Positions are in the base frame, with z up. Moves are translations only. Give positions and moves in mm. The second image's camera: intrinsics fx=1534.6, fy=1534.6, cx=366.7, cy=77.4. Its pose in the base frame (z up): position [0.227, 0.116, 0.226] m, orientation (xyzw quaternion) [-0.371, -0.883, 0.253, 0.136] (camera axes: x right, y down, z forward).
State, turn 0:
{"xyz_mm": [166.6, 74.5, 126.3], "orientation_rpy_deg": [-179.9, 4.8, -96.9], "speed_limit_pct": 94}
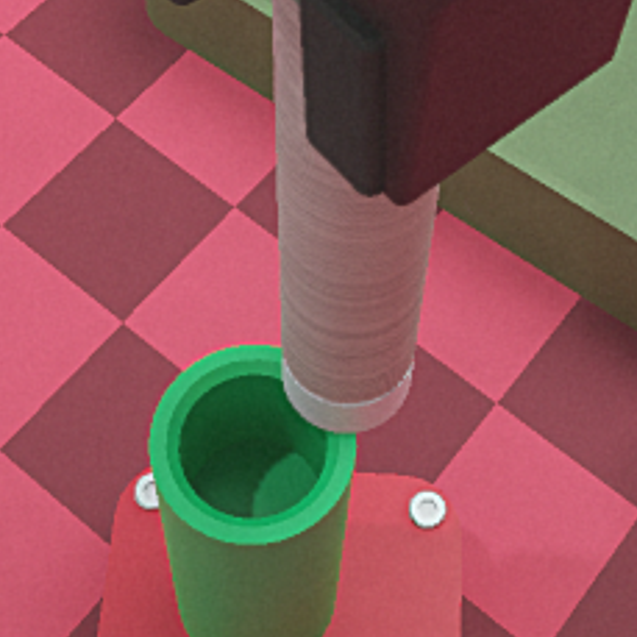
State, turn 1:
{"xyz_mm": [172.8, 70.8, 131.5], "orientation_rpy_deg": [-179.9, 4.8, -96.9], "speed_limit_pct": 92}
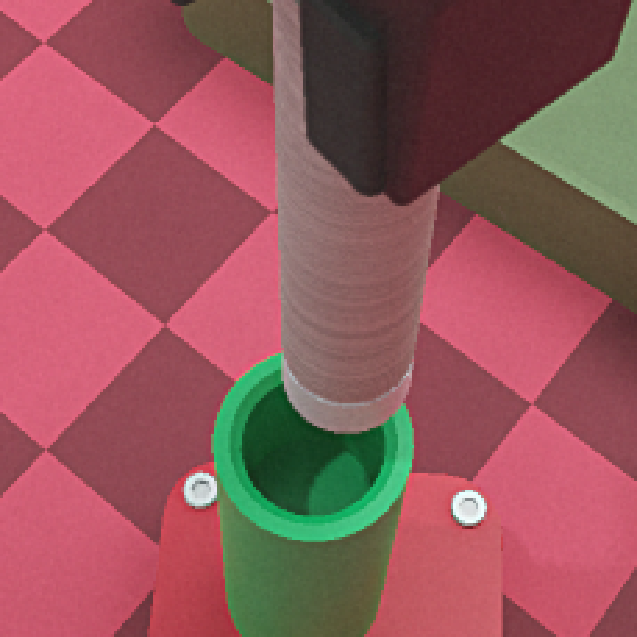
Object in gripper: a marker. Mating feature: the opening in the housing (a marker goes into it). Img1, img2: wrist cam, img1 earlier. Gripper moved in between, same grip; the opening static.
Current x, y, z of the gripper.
[172.8, 70.8, 131.5]
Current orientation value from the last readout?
[-179.9, 4.8, -96.9]
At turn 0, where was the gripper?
[166.6, 74.5, 126.3]
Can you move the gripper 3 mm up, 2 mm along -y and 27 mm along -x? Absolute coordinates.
[145.8, 68.8, 134.5]
